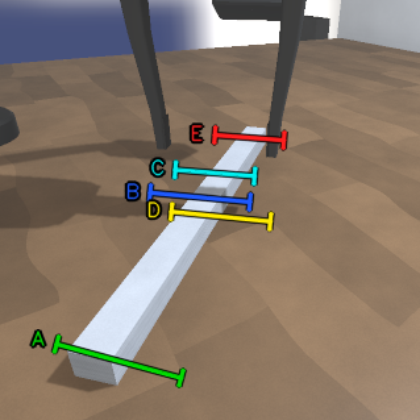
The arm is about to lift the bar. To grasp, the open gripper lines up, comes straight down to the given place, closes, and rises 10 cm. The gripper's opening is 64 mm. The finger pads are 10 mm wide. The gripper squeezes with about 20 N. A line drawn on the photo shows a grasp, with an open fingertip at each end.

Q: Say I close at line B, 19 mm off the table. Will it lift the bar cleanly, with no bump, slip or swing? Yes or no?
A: No
